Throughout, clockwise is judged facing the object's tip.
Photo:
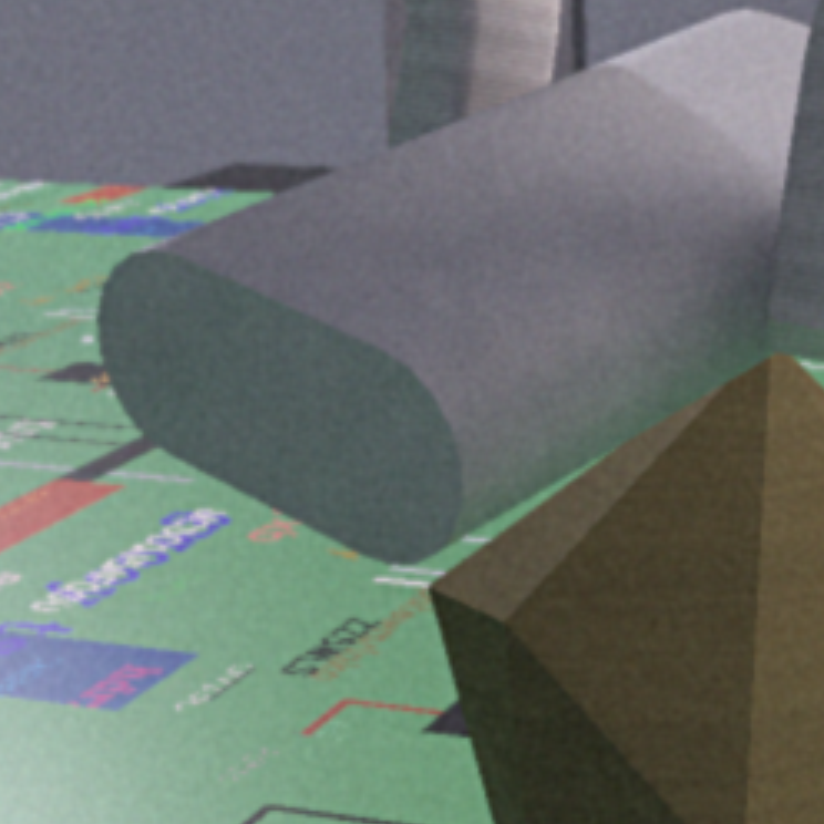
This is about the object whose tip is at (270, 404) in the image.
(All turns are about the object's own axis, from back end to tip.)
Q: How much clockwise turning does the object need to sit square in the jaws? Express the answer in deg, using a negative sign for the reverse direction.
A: -14
